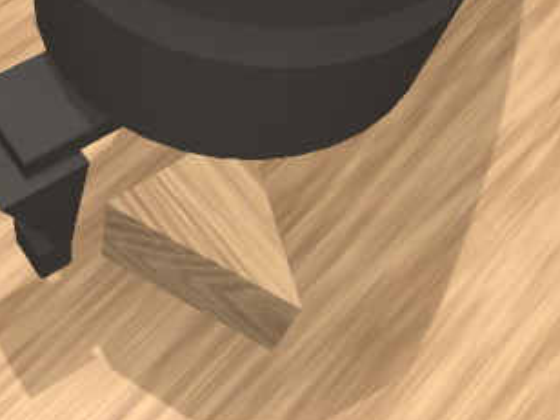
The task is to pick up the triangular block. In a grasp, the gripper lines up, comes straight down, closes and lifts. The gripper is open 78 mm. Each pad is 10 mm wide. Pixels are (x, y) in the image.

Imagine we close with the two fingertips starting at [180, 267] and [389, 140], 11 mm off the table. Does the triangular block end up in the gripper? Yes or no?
No
